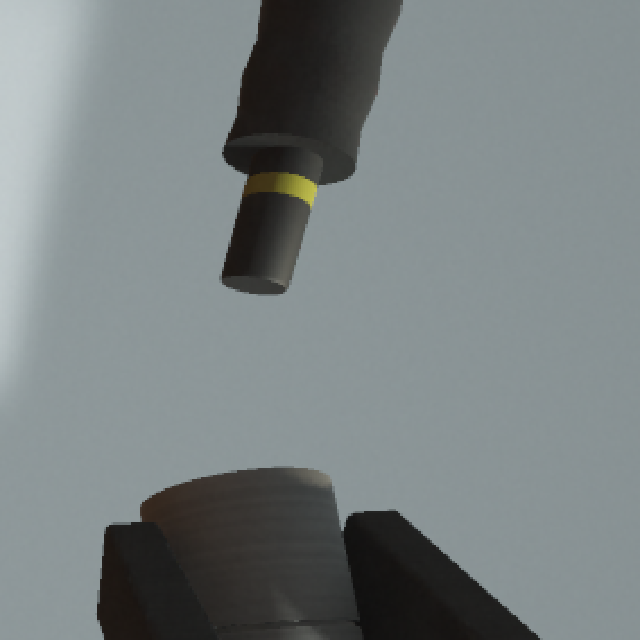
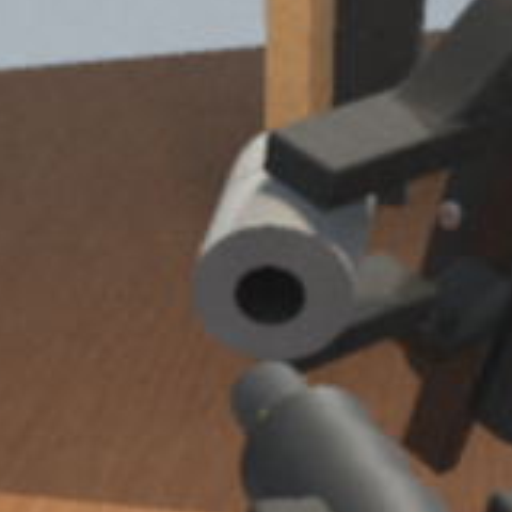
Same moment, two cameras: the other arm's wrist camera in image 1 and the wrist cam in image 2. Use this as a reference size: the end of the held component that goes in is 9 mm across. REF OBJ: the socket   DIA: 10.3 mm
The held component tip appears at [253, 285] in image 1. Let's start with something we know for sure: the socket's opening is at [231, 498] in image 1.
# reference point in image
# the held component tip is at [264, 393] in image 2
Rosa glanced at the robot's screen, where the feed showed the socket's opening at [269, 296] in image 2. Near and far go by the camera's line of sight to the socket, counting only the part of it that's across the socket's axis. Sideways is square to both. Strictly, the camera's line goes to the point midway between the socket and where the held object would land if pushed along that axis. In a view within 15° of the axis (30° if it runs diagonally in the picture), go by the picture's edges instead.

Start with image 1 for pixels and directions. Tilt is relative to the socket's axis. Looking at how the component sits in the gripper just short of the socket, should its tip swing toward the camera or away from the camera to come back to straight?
Its tip should swing 15° toward the camera.
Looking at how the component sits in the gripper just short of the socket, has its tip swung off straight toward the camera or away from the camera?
Its tip has swung 15° away from the camera.
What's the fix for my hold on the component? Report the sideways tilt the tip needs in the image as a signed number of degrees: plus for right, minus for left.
24°
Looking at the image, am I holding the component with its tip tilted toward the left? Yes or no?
Yes
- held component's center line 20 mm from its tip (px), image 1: [295, 131]
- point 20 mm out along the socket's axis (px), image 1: [209, 358]
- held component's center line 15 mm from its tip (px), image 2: [303, 453]
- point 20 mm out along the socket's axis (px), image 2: [244, 382]
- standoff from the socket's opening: 0.0288 m
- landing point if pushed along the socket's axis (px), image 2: [300, 263]
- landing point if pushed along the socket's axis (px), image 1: [290, 488]
